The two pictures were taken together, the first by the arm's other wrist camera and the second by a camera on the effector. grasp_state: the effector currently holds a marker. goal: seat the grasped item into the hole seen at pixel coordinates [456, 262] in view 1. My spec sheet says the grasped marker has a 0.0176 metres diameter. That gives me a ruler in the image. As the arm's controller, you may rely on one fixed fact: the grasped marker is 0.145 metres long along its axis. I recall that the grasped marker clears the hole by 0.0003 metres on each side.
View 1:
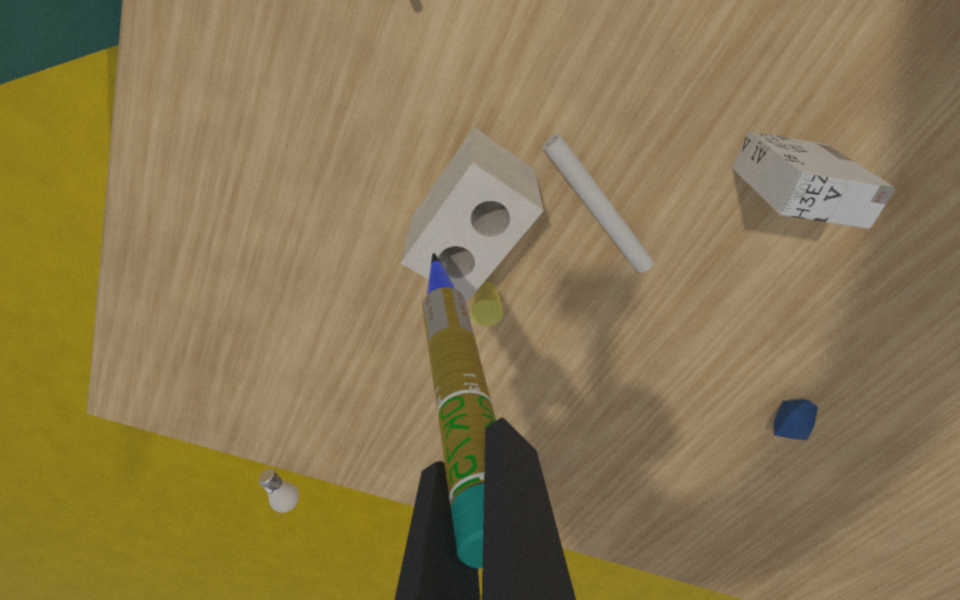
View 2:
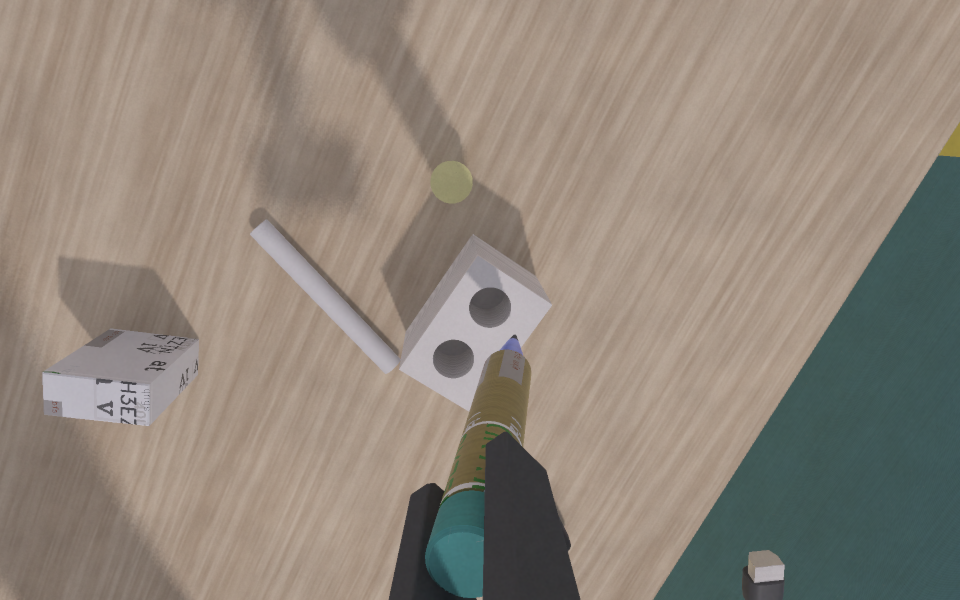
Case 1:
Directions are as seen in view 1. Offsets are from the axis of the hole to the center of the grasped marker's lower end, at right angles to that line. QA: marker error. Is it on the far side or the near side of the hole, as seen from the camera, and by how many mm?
Near side, 8.6 mm
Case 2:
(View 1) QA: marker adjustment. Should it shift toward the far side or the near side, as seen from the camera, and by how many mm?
Far side, 8.6 mm
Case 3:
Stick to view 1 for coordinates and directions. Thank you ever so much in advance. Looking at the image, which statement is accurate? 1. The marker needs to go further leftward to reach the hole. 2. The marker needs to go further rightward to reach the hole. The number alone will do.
2
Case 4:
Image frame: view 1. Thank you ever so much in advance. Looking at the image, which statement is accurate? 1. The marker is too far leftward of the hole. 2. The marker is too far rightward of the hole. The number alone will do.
1
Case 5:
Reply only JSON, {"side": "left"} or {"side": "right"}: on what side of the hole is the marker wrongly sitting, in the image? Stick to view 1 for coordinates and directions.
{"side": "left"}
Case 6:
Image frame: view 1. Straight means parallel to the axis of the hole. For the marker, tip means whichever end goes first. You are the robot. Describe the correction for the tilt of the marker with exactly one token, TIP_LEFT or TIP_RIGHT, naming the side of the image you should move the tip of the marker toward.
TIP_RIGHT
